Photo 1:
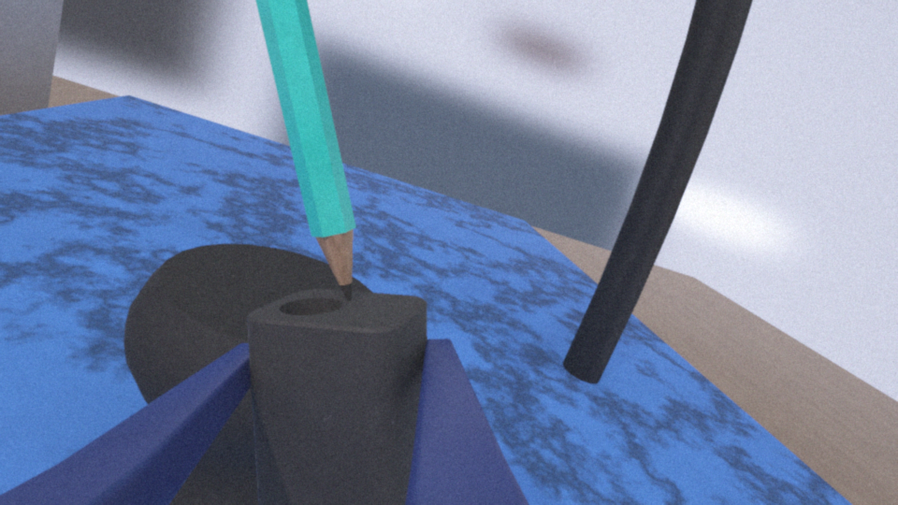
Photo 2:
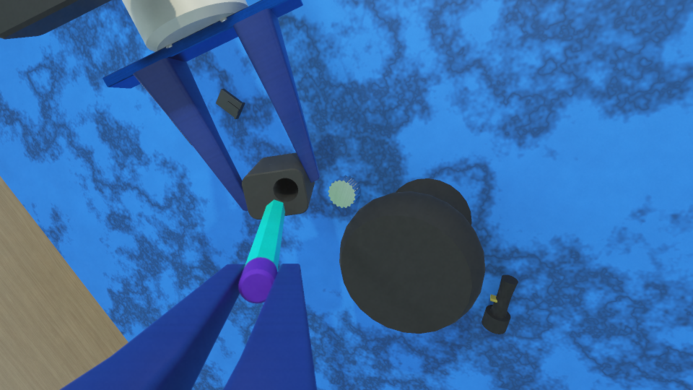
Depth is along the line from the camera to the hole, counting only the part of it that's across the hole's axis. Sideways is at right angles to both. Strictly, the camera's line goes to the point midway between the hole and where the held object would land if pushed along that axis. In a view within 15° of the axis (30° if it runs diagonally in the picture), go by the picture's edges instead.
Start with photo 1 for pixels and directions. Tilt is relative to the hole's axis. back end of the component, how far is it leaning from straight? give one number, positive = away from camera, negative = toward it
-2°

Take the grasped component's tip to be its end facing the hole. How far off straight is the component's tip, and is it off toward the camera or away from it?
2°, away from the camera

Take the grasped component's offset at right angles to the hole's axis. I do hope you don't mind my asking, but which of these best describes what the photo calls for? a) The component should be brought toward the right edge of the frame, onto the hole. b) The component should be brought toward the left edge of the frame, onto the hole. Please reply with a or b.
b

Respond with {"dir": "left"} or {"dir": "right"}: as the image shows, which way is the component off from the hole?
{"dir": "right"}

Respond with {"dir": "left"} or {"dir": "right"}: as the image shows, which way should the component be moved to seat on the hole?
{"dir": "left"}

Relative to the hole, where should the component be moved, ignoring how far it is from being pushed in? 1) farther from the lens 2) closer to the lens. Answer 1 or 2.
2

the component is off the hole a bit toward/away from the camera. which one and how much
away, 2.8 mm

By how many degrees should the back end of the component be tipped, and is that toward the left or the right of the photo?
10°, toward the right.

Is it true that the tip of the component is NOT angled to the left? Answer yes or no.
yes
